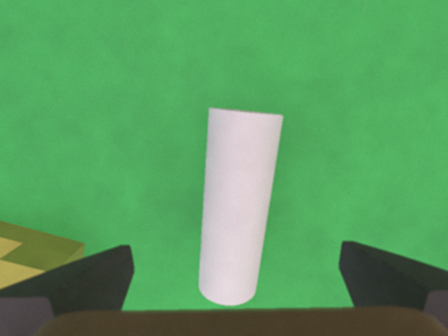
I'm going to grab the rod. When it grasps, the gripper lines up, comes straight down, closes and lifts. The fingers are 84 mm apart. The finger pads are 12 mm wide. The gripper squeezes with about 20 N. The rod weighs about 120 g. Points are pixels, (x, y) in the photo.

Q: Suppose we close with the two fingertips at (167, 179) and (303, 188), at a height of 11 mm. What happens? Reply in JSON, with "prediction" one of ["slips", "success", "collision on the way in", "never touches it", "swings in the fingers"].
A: {"prediction": "success"}
